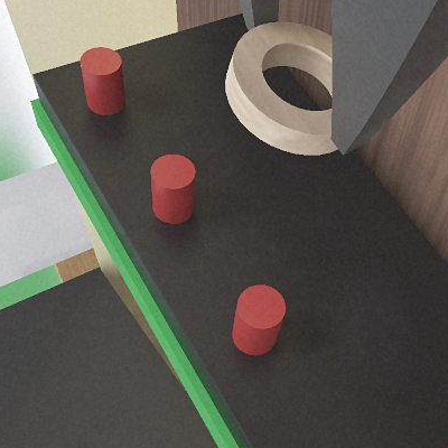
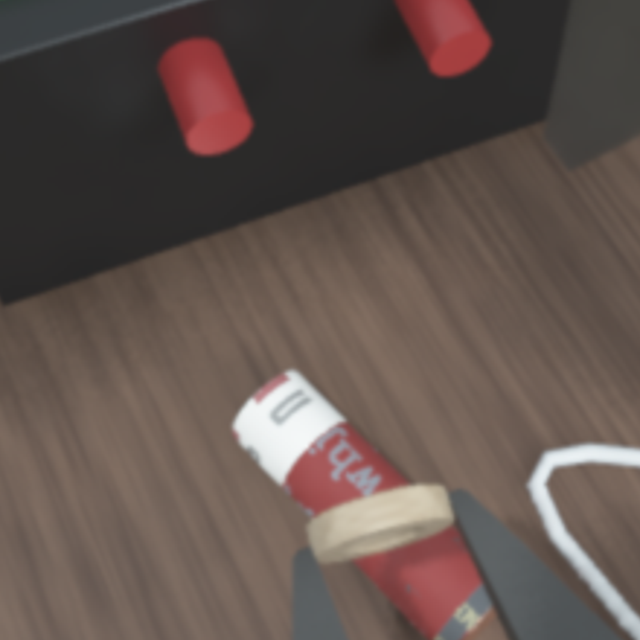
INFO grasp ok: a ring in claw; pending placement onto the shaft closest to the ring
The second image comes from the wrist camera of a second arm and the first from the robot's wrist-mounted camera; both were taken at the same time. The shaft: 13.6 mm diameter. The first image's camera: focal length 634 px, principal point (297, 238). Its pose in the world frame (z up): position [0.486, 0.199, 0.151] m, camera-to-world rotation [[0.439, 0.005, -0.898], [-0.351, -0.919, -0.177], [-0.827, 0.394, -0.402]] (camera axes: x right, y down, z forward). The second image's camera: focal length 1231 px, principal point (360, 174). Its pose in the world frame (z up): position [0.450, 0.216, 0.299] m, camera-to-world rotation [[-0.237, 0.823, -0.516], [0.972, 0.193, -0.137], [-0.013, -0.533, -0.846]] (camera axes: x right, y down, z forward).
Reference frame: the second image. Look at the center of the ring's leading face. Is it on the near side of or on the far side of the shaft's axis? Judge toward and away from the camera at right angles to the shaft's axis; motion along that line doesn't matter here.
Near side
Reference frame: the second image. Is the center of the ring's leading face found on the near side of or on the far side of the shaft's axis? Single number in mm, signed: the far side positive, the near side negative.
-3.9
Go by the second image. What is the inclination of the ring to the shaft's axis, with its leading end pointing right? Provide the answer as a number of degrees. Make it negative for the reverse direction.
7
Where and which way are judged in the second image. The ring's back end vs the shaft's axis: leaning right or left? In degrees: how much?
7° left
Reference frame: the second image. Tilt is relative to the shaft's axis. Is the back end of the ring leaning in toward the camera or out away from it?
away
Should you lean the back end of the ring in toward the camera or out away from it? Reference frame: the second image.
toward
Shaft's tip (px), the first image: (261, 306)
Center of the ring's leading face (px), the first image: (294, 98)
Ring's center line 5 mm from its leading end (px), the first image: (303, 77)
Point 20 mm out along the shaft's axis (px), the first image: (270, 271)
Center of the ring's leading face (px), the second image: (375, 507)
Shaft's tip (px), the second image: (219, 132)
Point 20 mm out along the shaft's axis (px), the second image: (251, 212)
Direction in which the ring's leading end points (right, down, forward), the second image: [-0.26, -0.87, 0.41]
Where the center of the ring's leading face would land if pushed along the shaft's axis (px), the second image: (218, 121)
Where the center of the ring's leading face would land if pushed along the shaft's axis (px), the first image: (248, 312)
